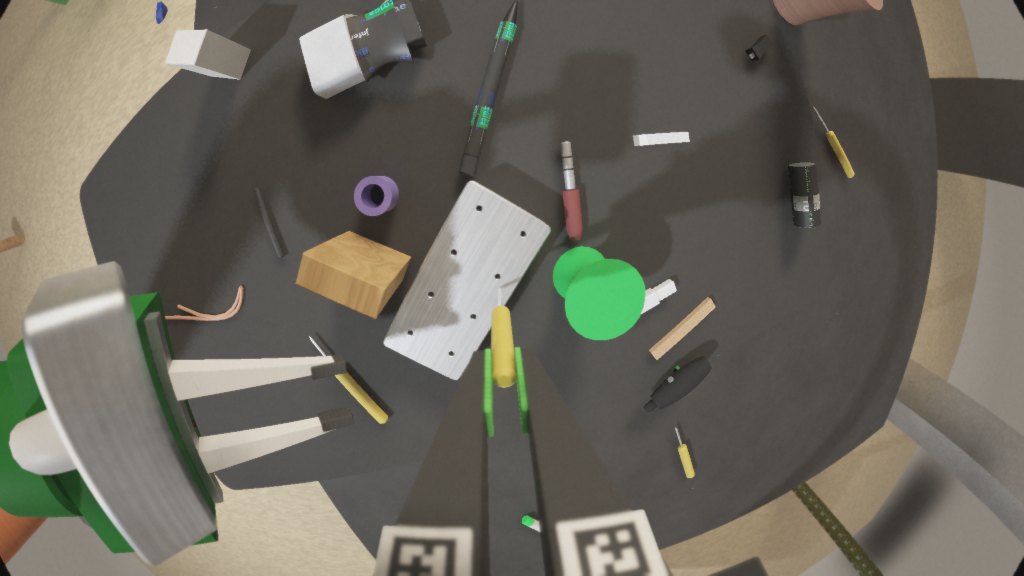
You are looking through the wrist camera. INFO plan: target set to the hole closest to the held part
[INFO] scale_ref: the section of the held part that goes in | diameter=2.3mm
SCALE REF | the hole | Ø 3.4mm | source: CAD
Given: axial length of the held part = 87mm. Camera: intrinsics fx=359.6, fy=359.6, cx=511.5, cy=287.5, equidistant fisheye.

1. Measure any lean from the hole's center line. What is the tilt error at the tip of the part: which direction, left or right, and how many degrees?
Right, 2.5°
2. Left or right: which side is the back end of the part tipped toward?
Left
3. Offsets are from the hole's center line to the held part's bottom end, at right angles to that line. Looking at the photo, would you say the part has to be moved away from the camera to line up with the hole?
No
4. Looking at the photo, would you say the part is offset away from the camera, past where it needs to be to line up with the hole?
Yes
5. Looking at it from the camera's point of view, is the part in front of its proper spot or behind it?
behind
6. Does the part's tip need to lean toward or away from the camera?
It needs to lean away from the camera.
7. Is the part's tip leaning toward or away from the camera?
It's leaning toward the camera.
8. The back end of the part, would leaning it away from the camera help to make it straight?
No
